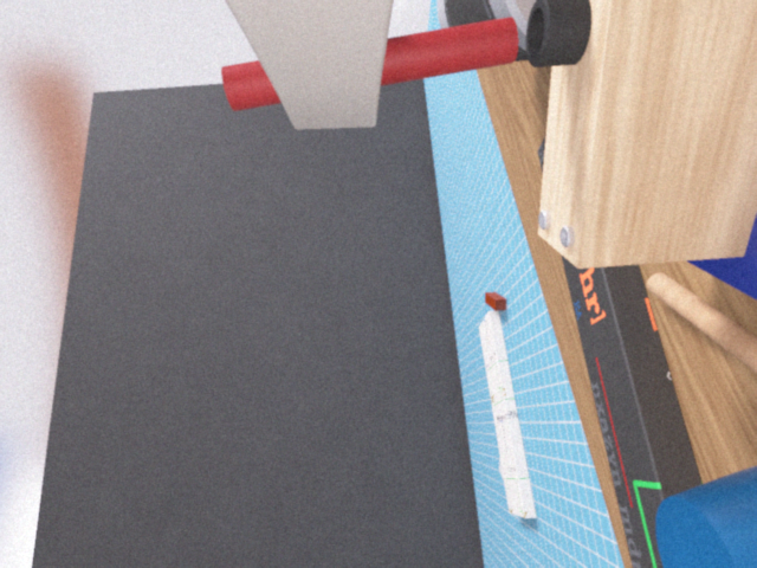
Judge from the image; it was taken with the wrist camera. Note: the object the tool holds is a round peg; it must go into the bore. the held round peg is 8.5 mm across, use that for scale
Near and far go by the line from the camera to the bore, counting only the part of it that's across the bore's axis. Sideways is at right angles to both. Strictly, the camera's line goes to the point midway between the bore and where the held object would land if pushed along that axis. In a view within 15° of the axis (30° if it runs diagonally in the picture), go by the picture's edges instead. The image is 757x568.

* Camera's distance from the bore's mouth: 10.9 cm
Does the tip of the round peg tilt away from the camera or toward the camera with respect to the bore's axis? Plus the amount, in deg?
3° away
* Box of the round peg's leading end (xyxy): [503, 16, 518, 63]
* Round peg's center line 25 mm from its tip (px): (390, 61)
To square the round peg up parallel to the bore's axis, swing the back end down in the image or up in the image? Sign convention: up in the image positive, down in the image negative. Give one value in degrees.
5
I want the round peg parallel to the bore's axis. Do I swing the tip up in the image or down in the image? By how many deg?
5° down
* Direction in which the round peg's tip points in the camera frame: [0.98, -0.17, 0.01]
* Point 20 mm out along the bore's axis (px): (436, 40)
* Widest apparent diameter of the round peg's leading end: 47 px
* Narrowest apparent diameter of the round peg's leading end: 14 px
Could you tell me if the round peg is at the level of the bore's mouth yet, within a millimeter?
No
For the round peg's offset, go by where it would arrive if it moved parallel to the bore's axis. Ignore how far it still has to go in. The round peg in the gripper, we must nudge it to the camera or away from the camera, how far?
To the camera, 2 mm.
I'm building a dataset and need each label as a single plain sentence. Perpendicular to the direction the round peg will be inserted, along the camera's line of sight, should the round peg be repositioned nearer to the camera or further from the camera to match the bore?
It should be repositioned nearer to the camera.
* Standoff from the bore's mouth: 4 mm
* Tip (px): (510, 40)
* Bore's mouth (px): (535, 33)
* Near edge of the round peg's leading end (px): (518, 40)
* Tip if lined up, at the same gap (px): (513, 34)
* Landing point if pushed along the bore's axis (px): (532, 39)
